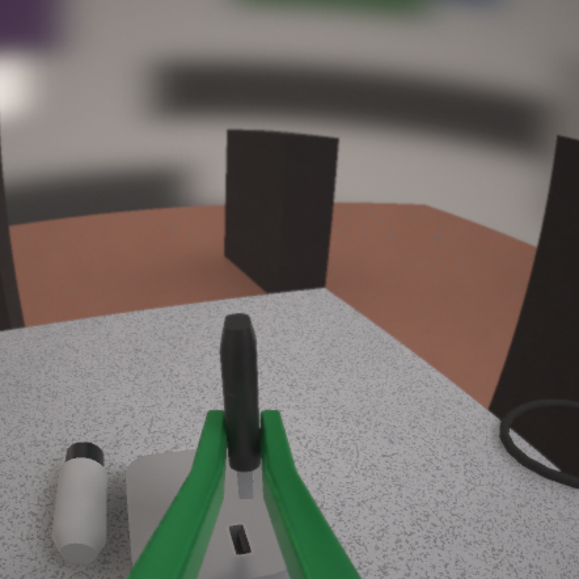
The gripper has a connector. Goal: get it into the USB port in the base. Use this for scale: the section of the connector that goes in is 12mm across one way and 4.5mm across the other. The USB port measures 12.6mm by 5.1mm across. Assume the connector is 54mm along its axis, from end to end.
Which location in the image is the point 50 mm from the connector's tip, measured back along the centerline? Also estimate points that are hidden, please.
(237, 335)
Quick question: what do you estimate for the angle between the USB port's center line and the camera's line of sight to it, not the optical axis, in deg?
37 degrees
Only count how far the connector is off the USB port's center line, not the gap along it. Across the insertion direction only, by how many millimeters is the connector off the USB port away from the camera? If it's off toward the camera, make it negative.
+2.7 mm
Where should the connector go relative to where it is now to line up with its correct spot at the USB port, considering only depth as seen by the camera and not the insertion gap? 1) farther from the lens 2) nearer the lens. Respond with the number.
2
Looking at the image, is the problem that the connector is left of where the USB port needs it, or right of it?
It's right of it.
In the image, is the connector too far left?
No
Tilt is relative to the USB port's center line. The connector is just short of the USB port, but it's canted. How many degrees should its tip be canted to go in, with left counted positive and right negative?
+5°
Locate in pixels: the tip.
(246, 485)
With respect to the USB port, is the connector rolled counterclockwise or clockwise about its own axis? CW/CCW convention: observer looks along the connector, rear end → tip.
clockwise
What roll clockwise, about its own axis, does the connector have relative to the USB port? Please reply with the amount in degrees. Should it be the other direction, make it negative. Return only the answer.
14
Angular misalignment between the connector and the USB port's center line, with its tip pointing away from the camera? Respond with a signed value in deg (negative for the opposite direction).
-2
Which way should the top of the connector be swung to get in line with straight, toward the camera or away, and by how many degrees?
Toward the camera, 2°
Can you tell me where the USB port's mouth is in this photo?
(239, 539)
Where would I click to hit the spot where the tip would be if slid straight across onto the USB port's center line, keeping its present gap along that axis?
(241, 491)
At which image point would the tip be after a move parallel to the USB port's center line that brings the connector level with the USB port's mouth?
(244, 533)
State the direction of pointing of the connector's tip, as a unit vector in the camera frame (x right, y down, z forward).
[0.05, 0.89, 0.45]
